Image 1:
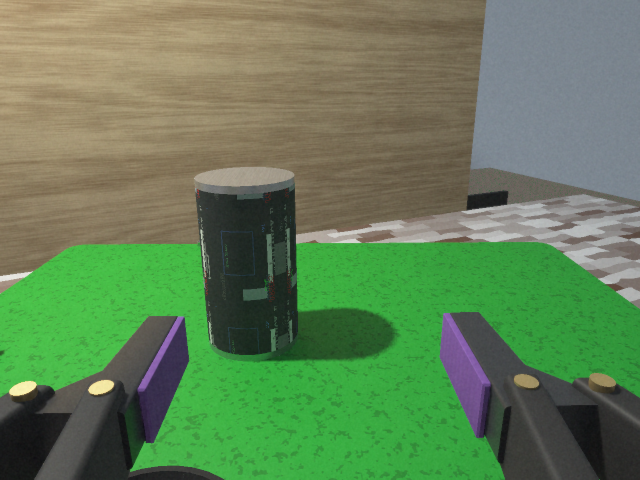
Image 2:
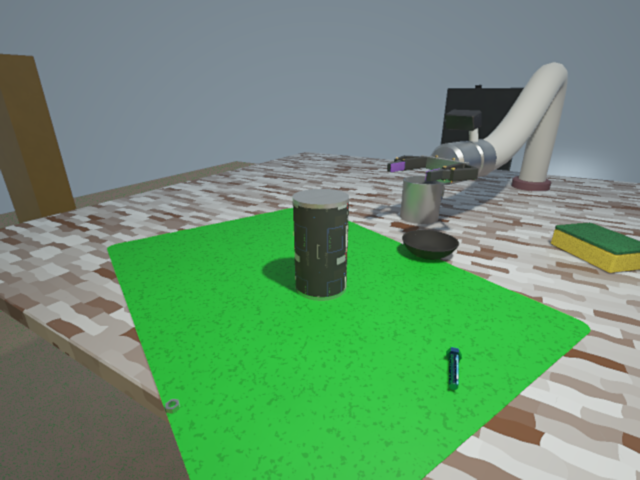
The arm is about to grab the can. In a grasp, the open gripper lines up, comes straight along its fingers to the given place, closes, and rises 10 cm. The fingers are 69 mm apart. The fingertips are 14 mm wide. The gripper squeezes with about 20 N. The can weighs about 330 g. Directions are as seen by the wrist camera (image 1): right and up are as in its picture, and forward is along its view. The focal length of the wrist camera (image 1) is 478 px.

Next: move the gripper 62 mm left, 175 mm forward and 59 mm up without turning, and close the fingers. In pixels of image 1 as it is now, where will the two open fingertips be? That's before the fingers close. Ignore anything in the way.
(166, 190) and (275, 189)

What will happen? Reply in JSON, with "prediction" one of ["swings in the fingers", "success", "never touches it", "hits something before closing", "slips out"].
{"prediction": "hits something before closing"}

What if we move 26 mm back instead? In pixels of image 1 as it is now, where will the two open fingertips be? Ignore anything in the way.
(154, 362) and (470, 357)

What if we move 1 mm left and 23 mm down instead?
(183, 422) and (437, 418)

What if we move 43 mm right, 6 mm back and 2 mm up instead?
(347, 336) and (612, 333)

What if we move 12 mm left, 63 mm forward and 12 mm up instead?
(200, 277) and (371, 275)

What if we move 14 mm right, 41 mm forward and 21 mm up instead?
(258, 256) and (451, 254)

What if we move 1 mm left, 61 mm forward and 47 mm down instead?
(226, 425) and (398, 422)

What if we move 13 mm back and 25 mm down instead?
(172, 452) and (454, 448)

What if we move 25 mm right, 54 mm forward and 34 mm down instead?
(291, 397) and (470, 394)
